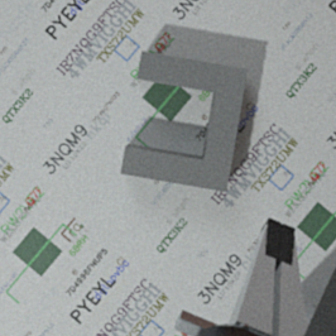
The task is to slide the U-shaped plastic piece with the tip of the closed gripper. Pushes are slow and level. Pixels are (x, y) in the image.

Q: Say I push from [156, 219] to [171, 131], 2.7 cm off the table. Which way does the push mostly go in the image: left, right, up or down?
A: up

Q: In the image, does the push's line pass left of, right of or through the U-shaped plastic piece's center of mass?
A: Left of it

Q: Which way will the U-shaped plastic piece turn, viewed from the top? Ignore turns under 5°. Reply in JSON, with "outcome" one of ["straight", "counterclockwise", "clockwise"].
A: {"outcome": "clockwise"}
